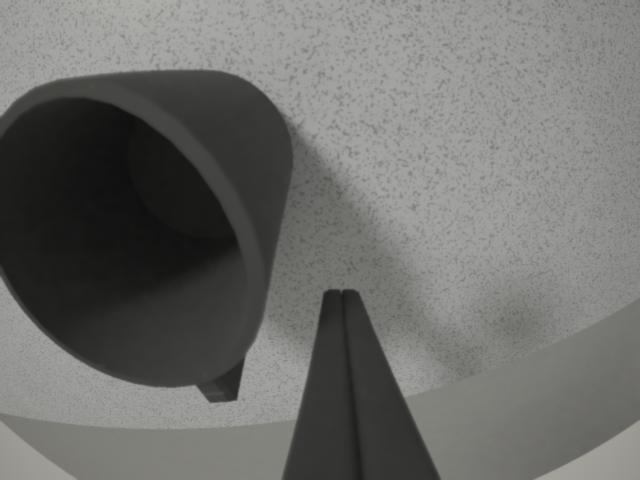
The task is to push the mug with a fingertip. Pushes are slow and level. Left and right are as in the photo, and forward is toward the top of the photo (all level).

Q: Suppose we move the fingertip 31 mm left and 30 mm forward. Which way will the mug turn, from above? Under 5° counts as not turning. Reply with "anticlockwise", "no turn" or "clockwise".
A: anticlockwise

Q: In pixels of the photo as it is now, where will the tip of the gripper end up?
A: [239, 214]

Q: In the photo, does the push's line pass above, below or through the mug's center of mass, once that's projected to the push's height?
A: Above it
